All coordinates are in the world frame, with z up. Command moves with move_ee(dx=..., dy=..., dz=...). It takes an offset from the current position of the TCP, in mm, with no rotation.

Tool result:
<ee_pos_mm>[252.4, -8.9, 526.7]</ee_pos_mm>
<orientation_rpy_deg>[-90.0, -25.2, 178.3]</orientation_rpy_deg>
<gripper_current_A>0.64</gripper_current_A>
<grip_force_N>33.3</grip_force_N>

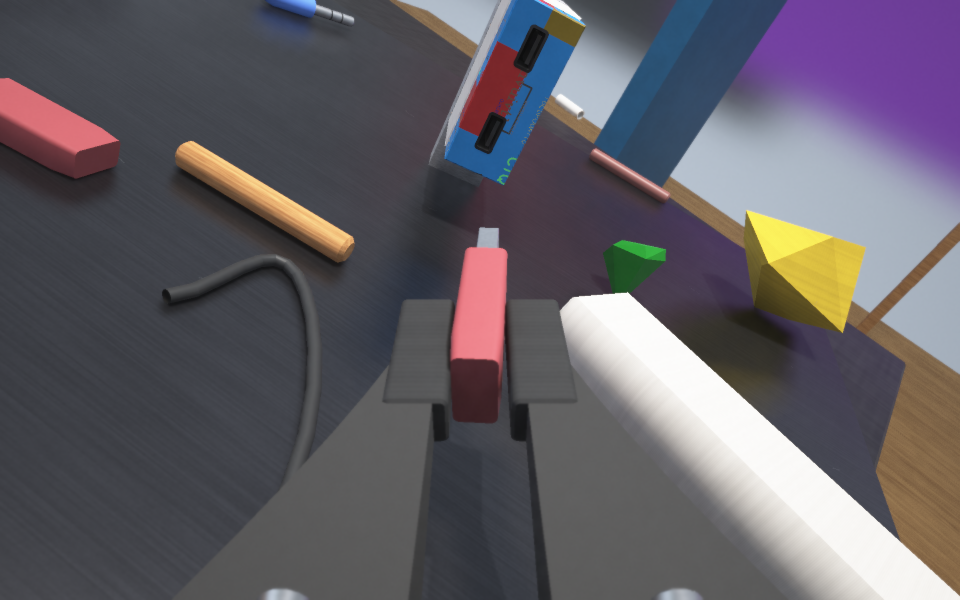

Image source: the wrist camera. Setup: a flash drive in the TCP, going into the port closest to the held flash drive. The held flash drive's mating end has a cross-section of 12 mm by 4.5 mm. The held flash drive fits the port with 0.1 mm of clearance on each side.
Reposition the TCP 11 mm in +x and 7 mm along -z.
move_ee(dx=11.0, dy=0.0, dz=-7.0)
